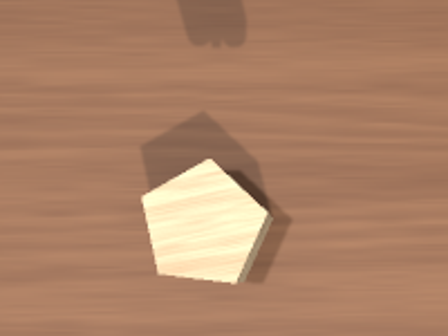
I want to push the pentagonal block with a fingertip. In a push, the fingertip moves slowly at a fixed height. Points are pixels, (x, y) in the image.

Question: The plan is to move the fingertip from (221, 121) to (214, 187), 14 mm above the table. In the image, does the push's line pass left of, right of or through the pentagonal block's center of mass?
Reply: Through it

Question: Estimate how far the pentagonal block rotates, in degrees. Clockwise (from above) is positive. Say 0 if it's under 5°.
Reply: 0
